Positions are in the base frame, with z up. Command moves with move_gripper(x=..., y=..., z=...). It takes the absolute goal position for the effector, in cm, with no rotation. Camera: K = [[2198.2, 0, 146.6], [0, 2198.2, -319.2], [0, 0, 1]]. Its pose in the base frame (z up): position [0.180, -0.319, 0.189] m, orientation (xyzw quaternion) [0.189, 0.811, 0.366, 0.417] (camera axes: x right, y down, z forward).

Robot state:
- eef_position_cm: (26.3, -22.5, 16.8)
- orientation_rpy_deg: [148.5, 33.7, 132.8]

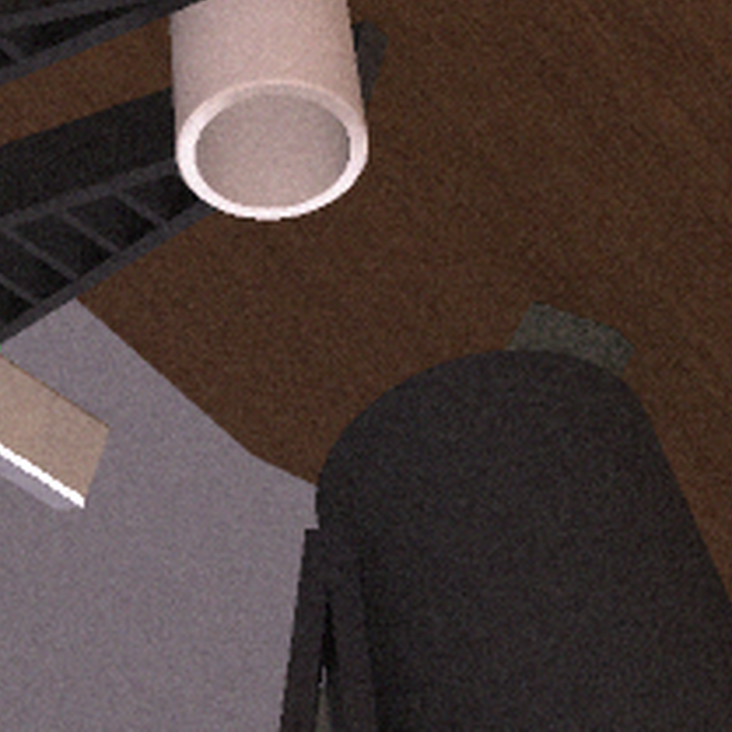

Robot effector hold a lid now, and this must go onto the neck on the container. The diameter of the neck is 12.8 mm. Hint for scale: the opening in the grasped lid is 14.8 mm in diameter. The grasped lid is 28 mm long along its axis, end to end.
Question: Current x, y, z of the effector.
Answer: (26.3, -22.5, 16.8)
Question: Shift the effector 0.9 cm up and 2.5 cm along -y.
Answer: move_gripper(x=26.3, y=-25.0, z=17.7)
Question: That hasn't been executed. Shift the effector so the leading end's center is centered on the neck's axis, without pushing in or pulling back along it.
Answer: move_gripper(x=26.9, y=-23.1, z=17.4)
